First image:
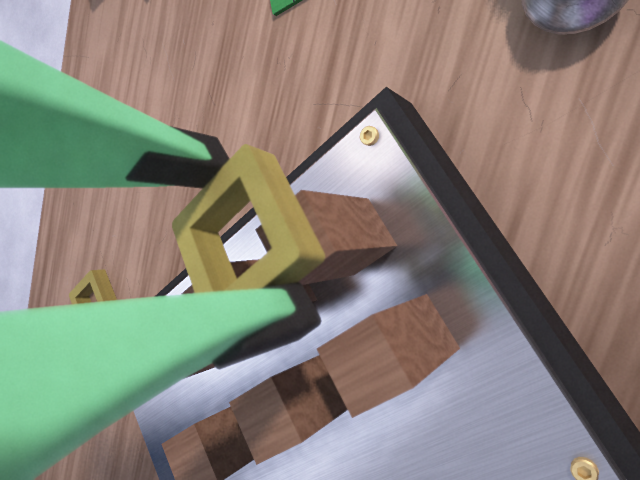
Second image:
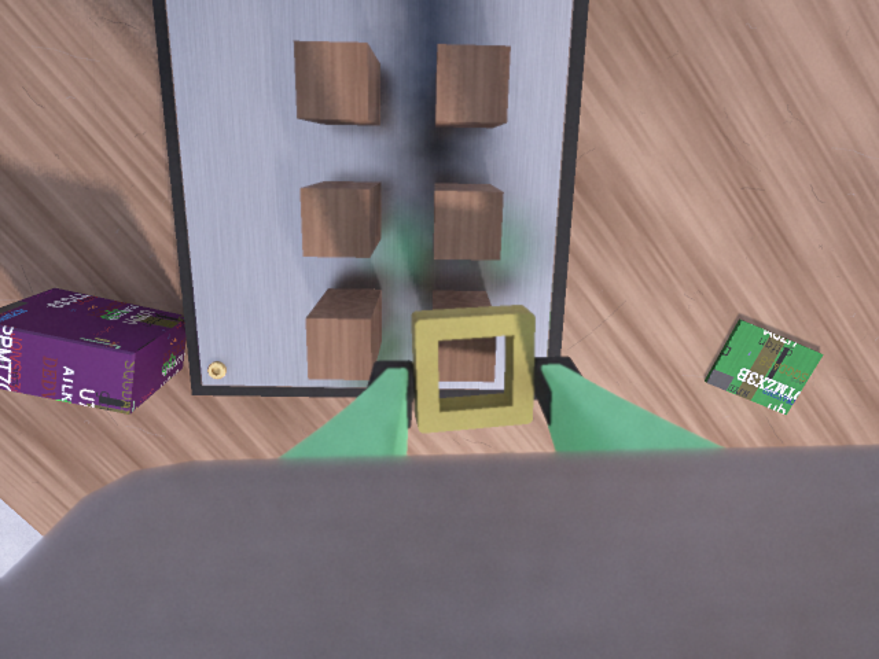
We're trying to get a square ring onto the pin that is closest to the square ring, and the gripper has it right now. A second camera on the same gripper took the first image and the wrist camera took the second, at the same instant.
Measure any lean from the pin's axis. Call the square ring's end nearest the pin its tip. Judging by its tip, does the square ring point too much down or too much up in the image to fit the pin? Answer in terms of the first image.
down
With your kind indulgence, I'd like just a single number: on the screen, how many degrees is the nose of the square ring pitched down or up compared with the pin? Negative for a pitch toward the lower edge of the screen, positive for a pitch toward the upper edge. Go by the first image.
-7.5°
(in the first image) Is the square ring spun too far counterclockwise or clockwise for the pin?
Counterclockwise
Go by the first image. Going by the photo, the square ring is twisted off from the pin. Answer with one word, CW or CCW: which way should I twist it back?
CW
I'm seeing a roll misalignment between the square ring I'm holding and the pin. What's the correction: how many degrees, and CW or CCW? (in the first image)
2.3° CW
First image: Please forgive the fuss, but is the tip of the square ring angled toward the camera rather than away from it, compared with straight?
Yes
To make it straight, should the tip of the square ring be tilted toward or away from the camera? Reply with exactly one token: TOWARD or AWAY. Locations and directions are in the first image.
AWAY
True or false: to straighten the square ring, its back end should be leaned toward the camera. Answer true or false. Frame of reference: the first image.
true
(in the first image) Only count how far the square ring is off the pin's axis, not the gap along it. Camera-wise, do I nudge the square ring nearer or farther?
nearer
